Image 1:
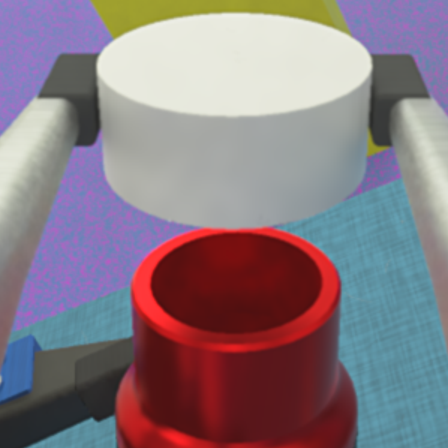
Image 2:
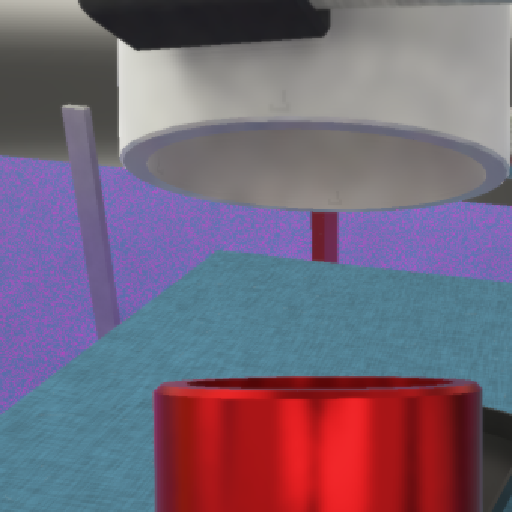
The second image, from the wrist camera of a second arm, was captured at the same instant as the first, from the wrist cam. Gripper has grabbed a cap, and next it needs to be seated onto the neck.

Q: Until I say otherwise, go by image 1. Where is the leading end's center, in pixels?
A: (235, 160)
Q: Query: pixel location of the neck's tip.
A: (236, 278)
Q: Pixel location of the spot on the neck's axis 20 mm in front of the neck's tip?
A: (235, 169)
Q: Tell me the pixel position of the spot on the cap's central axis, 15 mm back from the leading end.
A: (235, 69)
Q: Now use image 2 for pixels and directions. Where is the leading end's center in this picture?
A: (321, 178)
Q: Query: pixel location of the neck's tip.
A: (322, 381)
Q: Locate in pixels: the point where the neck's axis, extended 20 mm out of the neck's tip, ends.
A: (322, 192)
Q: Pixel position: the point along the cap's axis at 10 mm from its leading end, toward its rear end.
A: (321, 82)
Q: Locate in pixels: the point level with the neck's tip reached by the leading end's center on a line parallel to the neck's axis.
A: (322, 381)
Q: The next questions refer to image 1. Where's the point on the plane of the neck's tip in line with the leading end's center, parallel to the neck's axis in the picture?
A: (236, 278)
